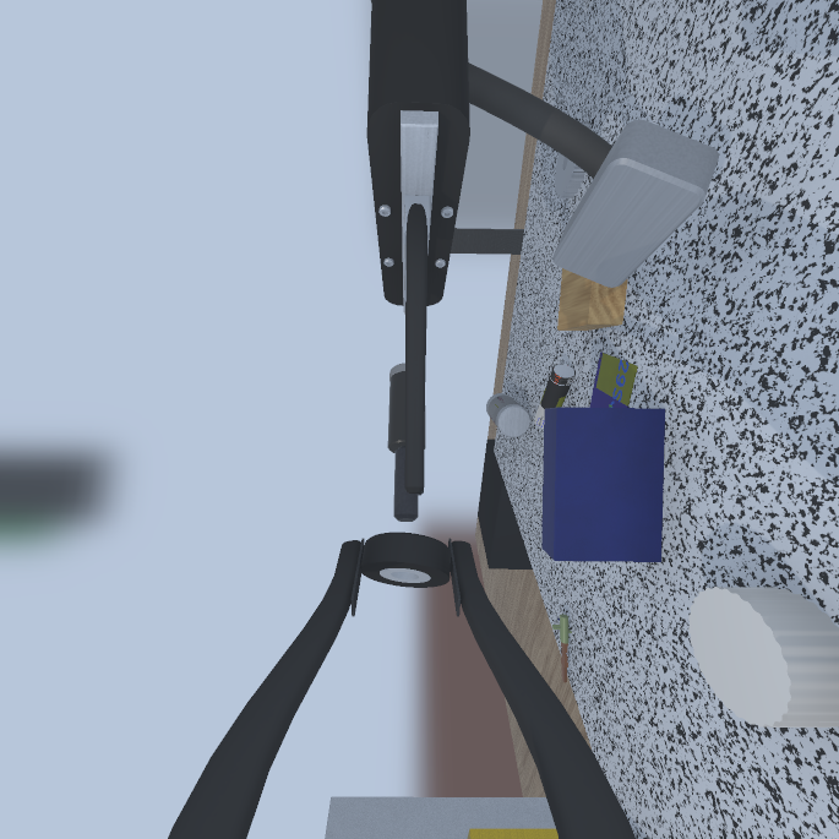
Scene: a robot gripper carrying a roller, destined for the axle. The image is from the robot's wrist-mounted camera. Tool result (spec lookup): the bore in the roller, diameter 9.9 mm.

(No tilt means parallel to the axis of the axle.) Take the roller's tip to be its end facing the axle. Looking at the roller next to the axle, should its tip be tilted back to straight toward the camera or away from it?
Its tip should be tilted back toward the camera.
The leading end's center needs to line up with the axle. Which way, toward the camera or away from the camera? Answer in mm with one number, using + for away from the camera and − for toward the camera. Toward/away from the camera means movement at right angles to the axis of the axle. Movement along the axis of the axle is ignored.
1.3
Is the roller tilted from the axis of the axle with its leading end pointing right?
Yes
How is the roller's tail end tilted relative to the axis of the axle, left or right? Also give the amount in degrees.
Left, 6°
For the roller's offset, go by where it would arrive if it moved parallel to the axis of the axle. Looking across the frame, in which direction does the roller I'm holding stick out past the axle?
To the right.
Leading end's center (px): (407, 547)
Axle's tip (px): (406, 520)
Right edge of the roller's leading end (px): (450, 551)
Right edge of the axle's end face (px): (414, 520)
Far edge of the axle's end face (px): (406, 522)
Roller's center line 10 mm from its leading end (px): (404, 575)
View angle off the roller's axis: 72°
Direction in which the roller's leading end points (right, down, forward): [0.09, -0.81, 0.58]
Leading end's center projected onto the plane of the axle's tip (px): (408, 519)
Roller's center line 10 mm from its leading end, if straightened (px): (407, 576)
